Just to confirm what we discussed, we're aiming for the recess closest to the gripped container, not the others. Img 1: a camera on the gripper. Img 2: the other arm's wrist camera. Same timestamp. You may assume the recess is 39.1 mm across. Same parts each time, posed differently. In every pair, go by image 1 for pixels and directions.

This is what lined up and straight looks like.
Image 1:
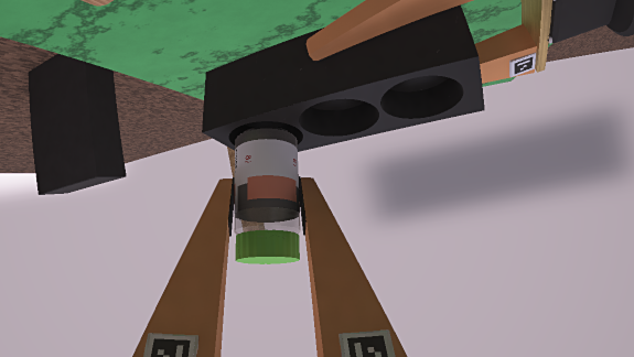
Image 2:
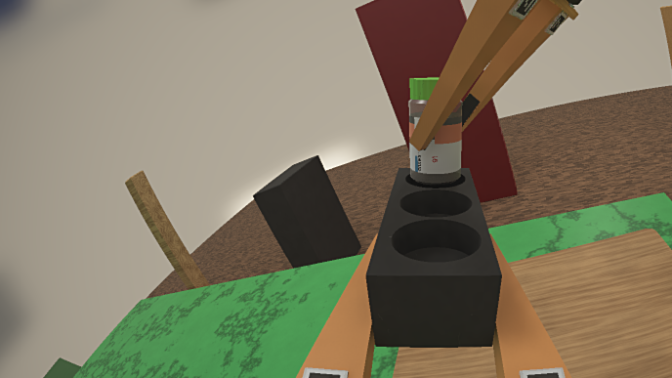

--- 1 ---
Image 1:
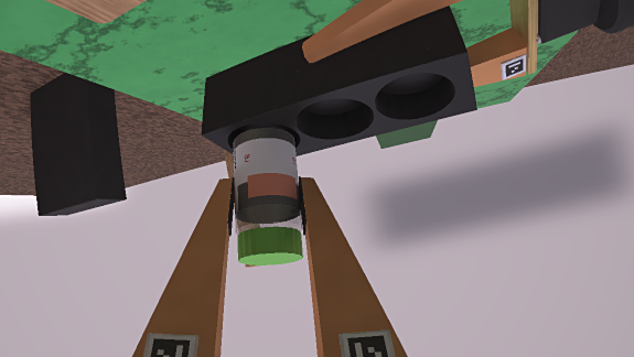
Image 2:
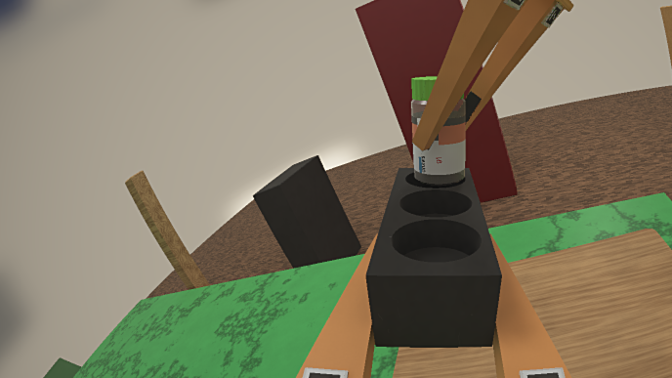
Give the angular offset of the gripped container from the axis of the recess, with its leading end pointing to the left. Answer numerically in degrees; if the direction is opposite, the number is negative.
2
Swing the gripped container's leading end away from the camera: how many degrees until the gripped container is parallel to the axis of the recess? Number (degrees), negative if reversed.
0
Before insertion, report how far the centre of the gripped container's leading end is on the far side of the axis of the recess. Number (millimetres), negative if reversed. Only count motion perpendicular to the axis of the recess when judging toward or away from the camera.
-3.2
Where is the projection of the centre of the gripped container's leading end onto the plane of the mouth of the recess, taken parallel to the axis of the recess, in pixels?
[263, 138]
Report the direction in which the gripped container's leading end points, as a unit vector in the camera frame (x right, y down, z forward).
[-0.05, -0.93, 0.37]
